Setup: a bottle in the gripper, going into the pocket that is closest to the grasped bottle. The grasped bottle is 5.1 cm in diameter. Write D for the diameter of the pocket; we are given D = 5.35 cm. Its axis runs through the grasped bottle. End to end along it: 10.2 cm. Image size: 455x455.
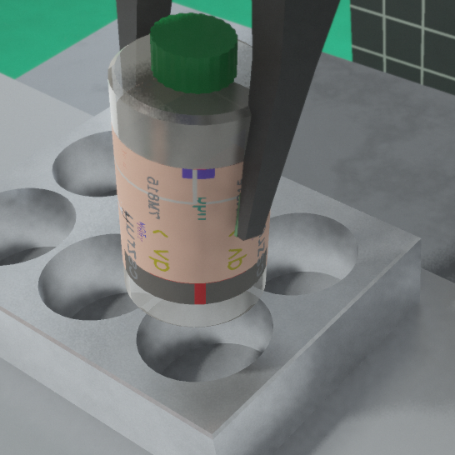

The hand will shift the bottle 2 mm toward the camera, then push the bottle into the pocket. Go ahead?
Not yet. That move goes the wrong way. Tilt the bottle's tail end 8 degrees left and 3 degrees away from the camera, pivoting on its leading end. Shift the bottle 2 mm away from the camera. Then guide it straight in.
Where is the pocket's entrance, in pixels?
(205, 330)
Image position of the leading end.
(196, 280)
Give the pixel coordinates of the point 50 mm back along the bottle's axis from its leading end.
(195, 174)
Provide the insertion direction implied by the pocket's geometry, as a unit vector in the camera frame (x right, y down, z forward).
[-0.01, 0.71, 0.71]
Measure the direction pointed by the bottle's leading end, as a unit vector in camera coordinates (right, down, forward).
[-0.15, 0.69, 0.71]
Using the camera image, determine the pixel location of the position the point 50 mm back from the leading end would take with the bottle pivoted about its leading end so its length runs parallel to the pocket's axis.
(173, 171)
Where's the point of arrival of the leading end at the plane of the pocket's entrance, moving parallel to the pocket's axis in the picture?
(207, 334)
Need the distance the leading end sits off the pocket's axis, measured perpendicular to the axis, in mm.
2 mm
